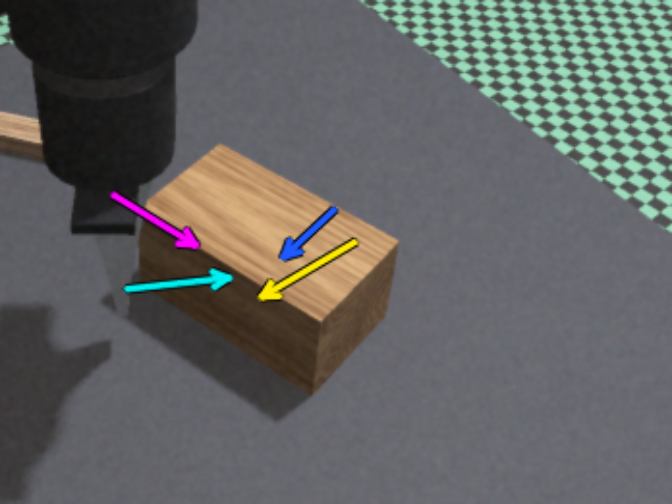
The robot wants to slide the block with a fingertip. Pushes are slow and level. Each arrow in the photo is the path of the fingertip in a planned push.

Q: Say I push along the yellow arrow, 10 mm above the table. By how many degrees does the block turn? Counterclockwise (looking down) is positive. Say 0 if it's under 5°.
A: -18
